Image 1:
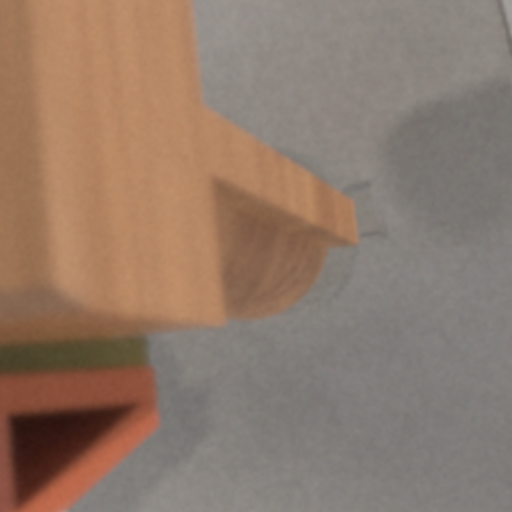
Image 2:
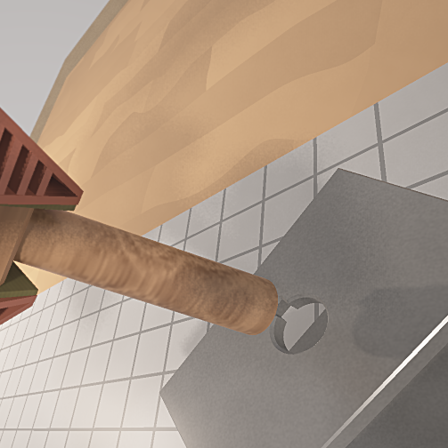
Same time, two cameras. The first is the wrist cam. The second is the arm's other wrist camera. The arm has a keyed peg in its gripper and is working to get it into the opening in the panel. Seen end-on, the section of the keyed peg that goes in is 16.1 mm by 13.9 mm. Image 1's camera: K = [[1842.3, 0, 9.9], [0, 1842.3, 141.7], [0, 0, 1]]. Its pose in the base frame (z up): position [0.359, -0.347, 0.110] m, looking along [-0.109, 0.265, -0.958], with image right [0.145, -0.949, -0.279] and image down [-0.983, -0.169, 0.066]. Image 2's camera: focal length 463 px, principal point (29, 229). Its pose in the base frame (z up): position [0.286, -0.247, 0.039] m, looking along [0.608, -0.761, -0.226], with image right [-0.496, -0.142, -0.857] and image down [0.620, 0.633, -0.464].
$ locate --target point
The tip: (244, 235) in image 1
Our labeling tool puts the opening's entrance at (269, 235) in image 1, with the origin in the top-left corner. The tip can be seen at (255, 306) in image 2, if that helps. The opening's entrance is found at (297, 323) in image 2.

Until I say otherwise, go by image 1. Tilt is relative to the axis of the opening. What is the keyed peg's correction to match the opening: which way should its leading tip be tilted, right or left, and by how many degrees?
Left, 2 degrees
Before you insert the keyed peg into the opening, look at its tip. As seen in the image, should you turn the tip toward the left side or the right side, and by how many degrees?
The left side, 2 degrees
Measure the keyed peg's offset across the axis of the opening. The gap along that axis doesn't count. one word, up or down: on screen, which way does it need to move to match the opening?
down
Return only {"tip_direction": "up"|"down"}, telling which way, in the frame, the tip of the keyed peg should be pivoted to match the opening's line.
{"tip_direction": "up"}
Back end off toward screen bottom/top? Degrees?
Toward screen top, 10°
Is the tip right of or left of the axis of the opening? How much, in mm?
0 mm
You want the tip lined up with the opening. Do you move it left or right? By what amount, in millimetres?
0 mm
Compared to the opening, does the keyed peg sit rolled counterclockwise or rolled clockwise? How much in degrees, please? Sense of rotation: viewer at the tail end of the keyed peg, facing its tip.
6 degrees clockwise
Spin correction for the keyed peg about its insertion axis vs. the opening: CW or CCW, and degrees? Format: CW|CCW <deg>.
CCW 6
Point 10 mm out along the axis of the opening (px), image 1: (252, 249)
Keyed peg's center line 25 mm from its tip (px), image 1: (176, 211)
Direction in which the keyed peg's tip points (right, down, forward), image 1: [0.31, 0.12, 0.94]
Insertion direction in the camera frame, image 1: [0.28, -0.07, 0.96]
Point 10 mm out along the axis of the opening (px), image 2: (266, 305)
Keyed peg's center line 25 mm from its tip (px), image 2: (161, 275)
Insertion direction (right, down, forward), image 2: [0.86, 0.46, 0.23]
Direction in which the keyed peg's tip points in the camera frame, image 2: [0.94, 0.31, 0.17]
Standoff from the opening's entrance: 12 mm
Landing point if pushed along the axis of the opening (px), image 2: (293, 327)
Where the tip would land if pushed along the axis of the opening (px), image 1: (265, 220)
